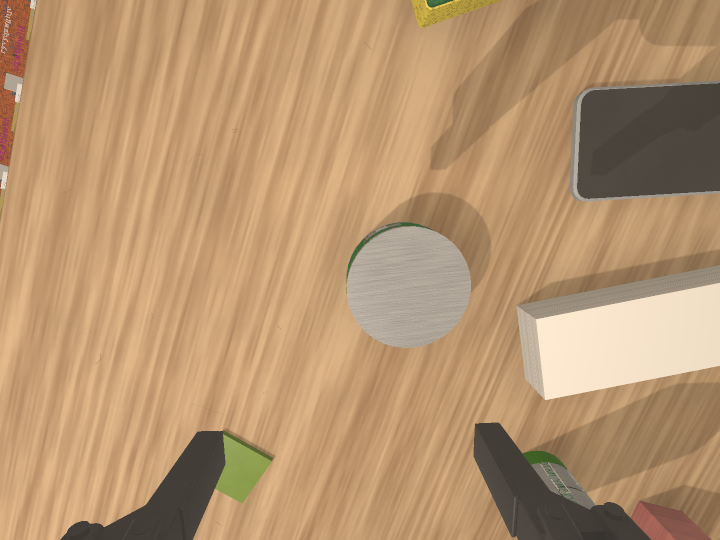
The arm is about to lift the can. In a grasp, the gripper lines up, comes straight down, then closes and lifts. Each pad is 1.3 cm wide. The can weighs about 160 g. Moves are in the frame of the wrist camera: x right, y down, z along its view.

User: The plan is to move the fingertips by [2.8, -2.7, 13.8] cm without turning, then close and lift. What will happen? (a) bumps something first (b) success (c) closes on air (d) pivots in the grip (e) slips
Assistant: a
